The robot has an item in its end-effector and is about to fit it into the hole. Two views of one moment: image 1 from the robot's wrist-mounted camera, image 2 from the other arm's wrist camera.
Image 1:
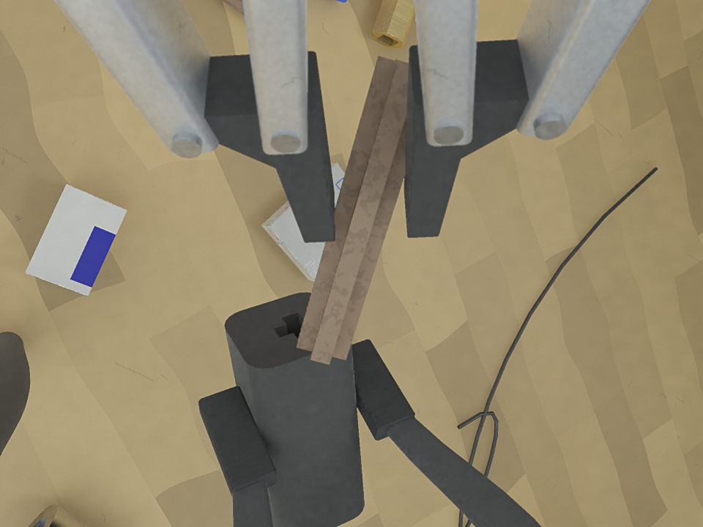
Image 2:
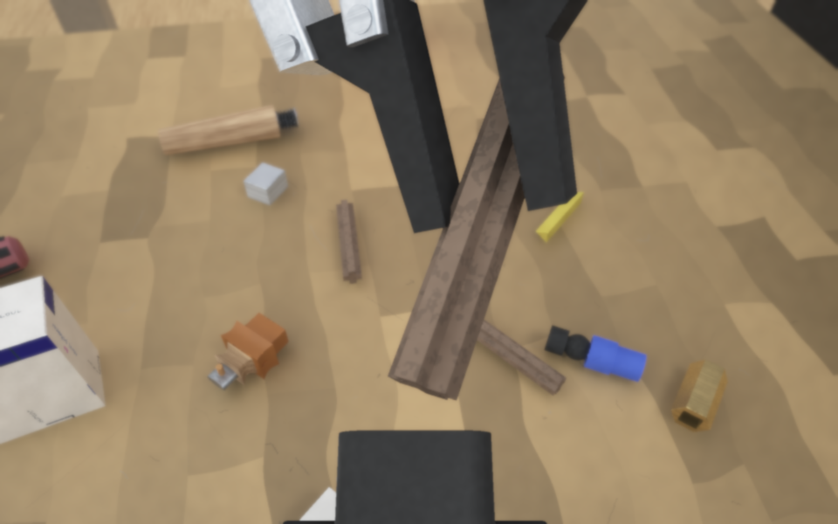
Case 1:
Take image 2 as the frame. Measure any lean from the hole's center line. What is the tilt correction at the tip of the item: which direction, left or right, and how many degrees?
Right, 20.1°
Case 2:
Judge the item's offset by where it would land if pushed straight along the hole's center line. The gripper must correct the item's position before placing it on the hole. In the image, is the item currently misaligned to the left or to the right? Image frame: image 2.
To the left
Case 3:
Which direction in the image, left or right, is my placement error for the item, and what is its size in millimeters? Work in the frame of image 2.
Left, 1.7 mm
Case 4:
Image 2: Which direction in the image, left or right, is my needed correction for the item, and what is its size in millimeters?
Right, 1.7 mm
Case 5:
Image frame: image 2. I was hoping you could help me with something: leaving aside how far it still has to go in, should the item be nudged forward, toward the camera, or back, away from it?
back
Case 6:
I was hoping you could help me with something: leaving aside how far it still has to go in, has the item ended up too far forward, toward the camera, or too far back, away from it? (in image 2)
forward
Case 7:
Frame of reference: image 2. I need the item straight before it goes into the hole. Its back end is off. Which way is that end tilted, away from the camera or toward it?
Toward the camera.
